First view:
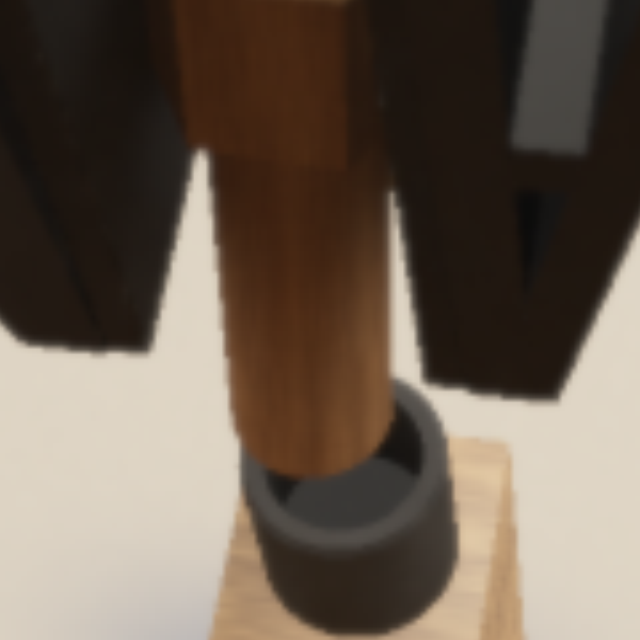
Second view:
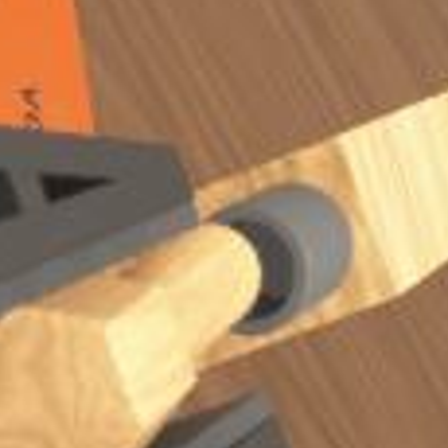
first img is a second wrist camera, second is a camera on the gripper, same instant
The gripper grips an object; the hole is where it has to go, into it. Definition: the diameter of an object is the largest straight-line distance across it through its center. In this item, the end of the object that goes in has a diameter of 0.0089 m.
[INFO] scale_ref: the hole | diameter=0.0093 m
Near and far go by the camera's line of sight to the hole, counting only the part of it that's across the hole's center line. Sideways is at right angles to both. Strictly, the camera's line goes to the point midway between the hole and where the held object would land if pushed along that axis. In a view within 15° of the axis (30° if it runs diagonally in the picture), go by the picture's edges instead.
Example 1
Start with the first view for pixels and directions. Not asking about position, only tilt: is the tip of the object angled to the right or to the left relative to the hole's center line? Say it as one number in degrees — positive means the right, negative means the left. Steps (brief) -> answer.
Tip at (311,416)
30 mm back along its center line: (294,68)
If it were straight, that would be at (248,124)
The difference has a component of 57.0 px to the right
At about 21.75 px/mm, that's 57.0 / 21.75 = 2.6 mm
Its back end leans asin(2.6 / 30) = 5° that way, so its tip points to the left
Answer: -5

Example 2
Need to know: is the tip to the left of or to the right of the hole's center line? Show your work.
Tip at (311,416), hole at (343,456)
Gap along the axis ≈ 5.9 mm
Pushed straight in, it lands at (321,462)
Its miss has a component of 22.1 px to the left
Scale that way ≈ 17.48 px/mm
Offset = 22.1 / 17.48 = 1.3 mm
Answer: Left

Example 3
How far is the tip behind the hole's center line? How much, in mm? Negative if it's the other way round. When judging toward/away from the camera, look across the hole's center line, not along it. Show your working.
The first view: tip at (311,416), hole at (343,456)
The second view: tip at (212,273), hole at (246,270)
Let g be the gap along the axis, d the offset away from the first view's camera, and s the offset to the right in the first view
s ≈ -1.3 mm
In the first view it looks 2.5 mm out along the axis: 0.44 g + 0.9 d + 0.01 s = 2.5
In the second view it looks 2.7 mm out along the axis: 0.41 g - 0.89 d - 0.21 s = 2.7
Solving: g = 5.8 mm, d = 0.0 mm
Answer: 0.0

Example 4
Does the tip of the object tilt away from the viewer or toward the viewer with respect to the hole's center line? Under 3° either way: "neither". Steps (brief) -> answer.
If it were straight, the object would be seen about 27° from end-on
It's seen about 33° from end-on
Its back end leans 33 - 27 = 6° away from the viewer, so its tip points toward the viewer
Answer: Toward

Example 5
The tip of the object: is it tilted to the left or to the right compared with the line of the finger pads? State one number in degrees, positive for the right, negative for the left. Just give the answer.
-3
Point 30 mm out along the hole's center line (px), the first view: (288,184)
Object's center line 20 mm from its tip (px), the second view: (145,326)
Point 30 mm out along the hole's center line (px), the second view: (102,349)
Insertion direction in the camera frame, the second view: [0.25, 0.01, 0.97]
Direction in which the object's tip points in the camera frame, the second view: [0.12, 0.01, 0.99]
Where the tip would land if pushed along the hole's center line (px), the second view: (237,260)
